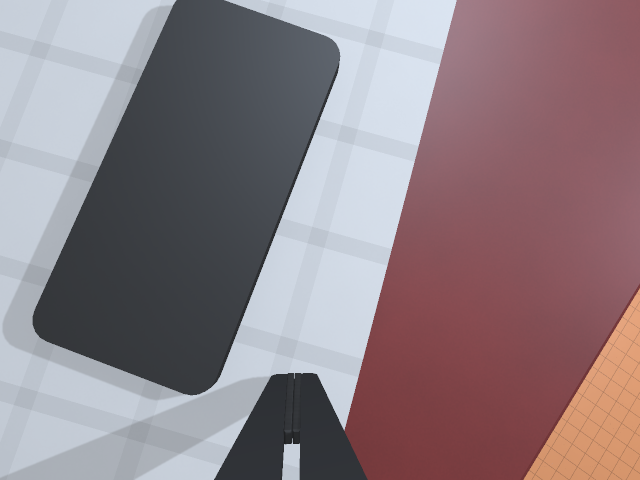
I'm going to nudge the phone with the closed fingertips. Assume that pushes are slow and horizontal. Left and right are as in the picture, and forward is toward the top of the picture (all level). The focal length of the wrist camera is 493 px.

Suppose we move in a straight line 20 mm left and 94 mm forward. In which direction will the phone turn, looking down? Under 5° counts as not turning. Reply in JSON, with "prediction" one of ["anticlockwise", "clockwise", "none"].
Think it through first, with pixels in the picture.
The push goes from (294, 378) to (244, 123).
In the picture, it goes mostly up.
The center of mass is at (196, 183).
The push's line passes right of the center of mass.
Pushing up, right of the center of mass, turns it counterclockwise.
Answer: {"prediction": "anticlockwise"}

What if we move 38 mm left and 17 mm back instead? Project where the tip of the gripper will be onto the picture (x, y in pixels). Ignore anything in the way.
(185, 430)
